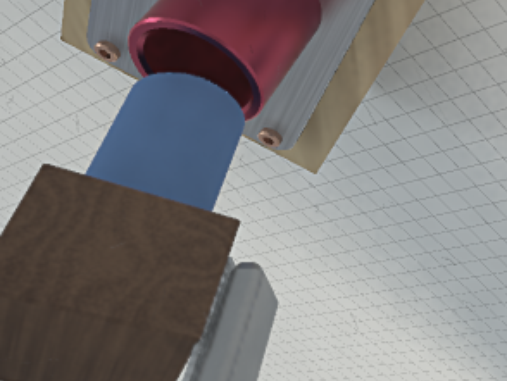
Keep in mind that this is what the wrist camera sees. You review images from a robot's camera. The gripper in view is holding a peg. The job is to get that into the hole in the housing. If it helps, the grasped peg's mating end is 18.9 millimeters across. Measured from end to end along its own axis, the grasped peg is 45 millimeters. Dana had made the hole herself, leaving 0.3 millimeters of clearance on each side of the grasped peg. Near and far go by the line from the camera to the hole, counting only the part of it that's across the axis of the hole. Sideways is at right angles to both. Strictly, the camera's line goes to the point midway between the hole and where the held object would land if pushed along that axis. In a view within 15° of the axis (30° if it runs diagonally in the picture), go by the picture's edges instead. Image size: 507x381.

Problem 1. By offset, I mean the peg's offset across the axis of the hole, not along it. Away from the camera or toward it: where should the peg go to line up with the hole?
Toward it
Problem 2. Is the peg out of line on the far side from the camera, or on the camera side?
On the far side from the camera, 4.0 mm.
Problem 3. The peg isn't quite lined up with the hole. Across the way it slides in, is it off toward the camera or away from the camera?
away
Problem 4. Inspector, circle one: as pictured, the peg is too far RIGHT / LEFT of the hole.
Right
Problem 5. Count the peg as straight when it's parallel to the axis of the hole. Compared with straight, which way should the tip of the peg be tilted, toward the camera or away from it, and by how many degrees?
Toward the camera, 9°
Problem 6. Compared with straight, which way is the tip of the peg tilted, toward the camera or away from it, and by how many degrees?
Away from the camera, 9°
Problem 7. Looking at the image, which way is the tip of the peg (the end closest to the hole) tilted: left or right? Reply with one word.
left
